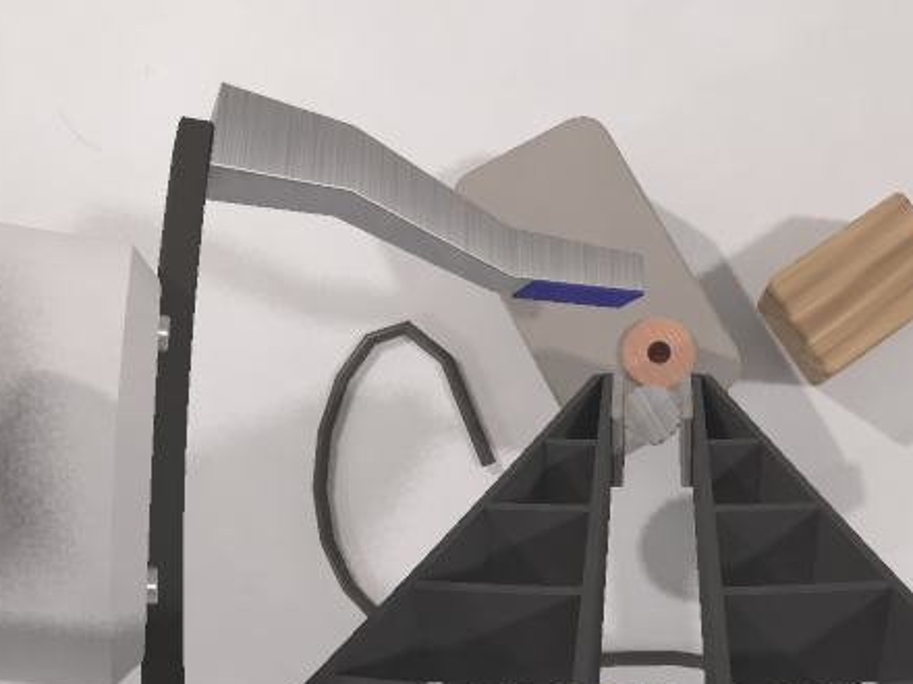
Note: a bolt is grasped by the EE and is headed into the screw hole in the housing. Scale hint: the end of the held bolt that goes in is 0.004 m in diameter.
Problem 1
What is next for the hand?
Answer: Swing the bolt's top 4 degrees down in the image, pivoting on its tip. Shift the bolt 0.7 mm right and 18.7 mm up in the image. Then slide it straight in.

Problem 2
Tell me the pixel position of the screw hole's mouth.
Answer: (659, 352)

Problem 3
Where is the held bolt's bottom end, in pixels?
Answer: (656, 436)

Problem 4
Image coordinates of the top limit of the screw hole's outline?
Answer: (659, 340)

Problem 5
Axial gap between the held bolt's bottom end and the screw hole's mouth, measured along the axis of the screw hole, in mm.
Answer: Unclear from nearly end-on: roughly 4 to 26 mm. A side view would help.

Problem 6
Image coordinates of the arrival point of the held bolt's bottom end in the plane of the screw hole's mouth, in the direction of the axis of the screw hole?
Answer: (655, 440)

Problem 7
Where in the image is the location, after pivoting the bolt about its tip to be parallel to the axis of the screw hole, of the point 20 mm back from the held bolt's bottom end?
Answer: (656, 429)
